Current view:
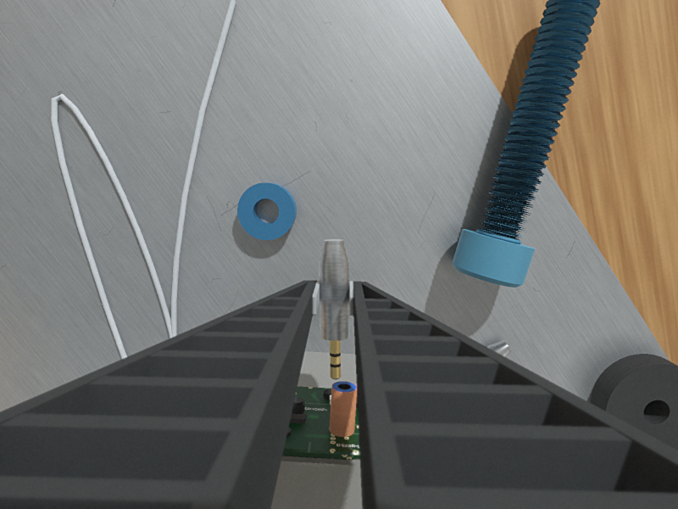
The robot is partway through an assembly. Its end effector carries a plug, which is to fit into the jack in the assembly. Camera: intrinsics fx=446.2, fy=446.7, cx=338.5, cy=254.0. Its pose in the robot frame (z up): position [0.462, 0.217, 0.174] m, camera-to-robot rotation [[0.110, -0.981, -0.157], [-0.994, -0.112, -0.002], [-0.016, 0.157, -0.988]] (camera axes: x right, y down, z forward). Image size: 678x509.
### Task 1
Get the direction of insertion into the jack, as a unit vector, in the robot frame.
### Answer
[-1.00, -0.06, 0.00]
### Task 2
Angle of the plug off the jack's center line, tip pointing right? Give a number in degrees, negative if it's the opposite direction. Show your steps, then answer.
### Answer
Tip at [335, 378]
30 mm back along its center line: [334, 286]
If it were straight, that would be at [340, 287]
The difference has a component of 6.3 px left
At about 3.18 px/mm, that's 6.3 / 3.18 = 2.0 mm
Its tail end leans asin(2.0 / 30) = 4° that way, so its tip points right
Final answer: 4
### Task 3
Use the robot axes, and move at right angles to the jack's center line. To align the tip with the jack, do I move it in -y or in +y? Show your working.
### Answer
Move right ≈ 3.0 mm, along [0.06, -1.00, 0.01]
Move away from the camera ≈ -1.2 mm, along [0.00, -0.01, -1.00]
y: 3.0 × -1.0 + -1.2 × -0.01 = -3.0 mm
Final answer: -y
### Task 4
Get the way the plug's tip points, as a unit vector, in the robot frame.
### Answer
[-0.99, -0.12, 0.03]
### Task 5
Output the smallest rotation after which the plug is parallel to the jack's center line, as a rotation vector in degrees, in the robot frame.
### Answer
[0, -2, -4]
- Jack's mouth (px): [344, 386]
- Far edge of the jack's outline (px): [344, 383]
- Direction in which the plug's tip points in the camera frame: [0.01, 0.99, 0.12]
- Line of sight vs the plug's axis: 67 degrees
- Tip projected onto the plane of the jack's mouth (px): [335, 384]
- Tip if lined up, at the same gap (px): [344, 380]
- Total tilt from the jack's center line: 4 degrees
